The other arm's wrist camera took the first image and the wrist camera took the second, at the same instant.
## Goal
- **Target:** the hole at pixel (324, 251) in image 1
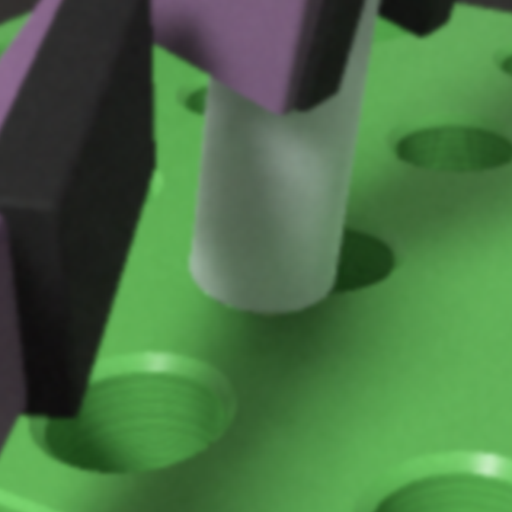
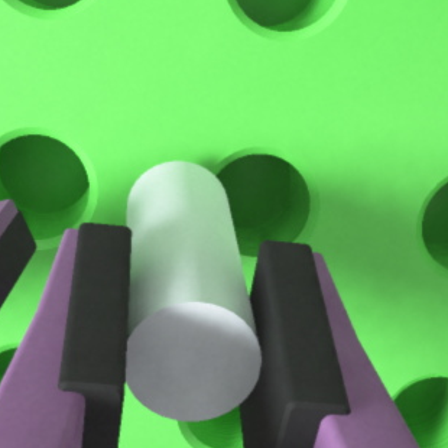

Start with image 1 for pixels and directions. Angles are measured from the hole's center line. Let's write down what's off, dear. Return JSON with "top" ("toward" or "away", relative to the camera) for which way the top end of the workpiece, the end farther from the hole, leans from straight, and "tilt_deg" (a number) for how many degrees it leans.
{"top": "toward", "tilt_deg": 5}
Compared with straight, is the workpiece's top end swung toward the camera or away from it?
The top end is swung toward the camera.
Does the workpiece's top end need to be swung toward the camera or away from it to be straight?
The top end needs to be swung away from the camera.
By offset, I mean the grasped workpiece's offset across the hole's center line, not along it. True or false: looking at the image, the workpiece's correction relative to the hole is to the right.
True
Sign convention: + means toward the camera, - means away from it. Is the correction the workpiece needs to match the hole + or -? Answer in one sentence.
The correction is -.
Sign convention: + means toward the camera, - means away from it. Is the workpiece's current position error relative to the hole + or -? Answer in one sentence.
The error is +.
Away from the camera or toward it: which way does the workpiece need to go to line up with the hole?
away
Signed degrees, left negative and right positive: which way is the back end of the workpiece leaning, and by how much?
+8°
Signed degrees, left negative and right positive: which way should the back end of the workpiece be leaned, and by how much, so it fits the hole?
-8°
